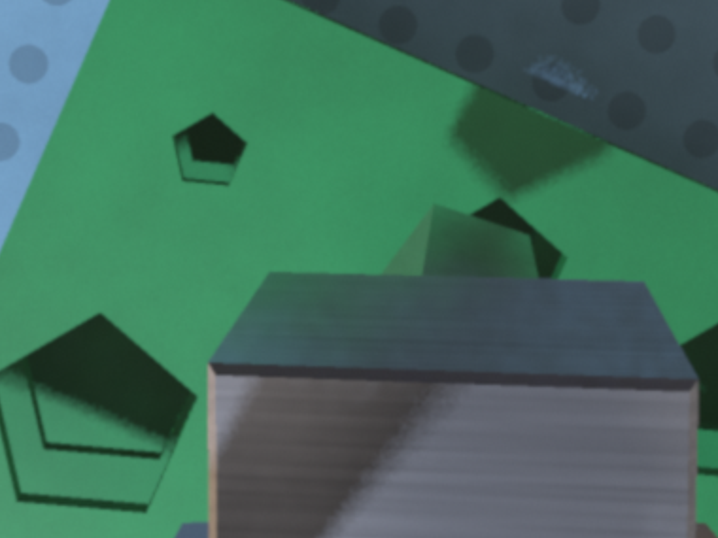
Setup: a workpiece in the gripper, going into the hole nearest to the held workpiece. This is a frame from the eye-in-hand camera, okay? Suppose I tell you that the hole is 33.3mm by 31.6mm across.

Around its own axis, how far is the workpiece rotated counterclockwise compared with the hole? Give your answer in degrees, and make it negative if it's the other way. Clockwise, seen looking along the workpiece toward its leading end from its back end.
24

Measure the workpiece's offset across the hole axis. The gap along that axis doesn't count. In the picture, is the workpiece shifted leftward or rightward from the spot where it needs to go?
It's shifted leftward.

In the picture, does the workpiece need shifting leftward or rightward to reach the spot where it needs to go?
It needs shifting rightward.

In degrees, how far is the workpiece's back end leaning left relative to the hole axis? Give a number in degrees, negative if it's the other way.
9

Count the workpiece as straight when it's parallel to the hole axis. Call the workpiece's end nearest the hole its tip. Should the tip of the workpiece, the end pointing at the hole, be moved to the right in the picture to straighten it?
No

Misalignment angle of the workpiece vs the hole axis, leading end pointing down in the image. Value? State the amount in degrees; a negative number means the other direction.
0

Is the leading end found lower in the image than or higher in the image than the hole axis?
higher

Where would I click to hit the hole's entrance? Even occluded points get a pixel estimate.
x=491, y=274

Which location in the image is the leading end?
x=459, y=282

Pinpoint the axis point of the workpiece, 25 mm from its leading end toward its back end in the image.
x=458, y=315

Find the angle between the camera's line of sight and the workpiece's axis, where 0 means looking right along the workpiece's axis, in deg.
14

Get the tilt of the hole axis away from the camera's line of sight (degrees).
16

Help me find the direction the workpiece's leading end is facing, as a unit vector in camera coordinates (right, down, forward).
[0.12, -0.07, 0.99]

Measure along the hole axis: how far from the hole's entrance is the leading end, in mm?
22.5 mm

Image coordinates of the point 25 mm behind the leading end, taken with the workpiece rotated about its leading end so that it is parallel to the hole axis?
x=478, y=314

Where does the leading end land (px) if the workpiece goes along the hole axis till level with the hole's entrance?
x=445, y=259
